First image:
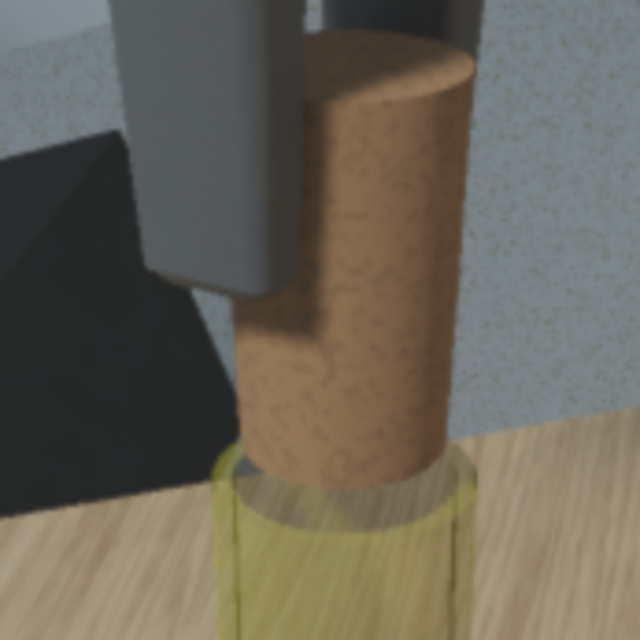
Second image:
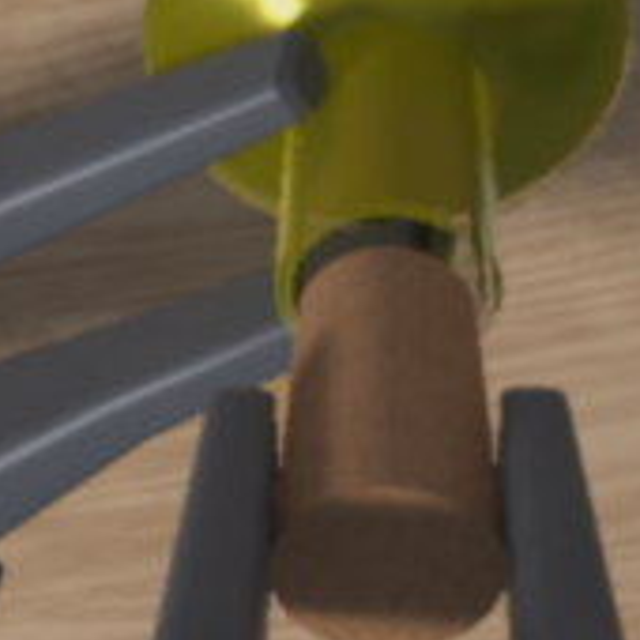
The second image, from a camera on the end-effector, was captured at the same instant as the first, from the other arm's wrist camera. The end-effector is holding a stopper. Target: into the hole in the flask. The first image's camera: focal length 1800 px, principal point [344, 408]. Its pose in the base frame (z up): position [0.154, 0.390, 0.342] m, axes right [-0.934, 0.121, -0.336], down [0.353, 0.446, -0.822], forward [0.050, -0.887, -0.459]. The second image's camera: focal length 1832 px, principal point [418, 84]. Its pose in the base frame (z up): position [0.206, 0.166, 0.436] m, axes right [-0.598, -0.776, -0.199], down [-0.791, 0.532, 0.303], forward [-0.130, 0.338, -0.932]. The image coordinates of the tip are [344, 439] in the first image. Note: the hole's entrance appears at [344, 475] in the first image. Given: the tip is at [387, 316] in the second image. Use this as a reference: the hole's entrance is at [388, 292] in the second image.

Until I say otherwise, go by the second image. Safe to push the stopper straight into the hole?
Yes. It's lined up and straight, so push it straight in.
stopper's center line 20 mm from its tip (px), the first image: [344, 232]
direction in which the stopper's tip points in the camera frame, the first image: [0.00, 0.89, 0.45]
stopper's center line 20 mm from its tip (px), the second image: [388, 453]
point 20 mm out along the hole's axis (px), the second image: [389, 425]
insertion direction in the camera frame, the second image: [-0.02, -0.55, 0.83]
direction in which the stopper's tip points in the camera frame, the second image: [-0.02, -0.55, 0.83]
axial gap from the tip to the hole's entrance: 3.9 mm
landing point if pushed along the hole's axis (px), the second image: [387, 292]
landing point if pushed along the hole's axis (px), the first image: [344, 476]
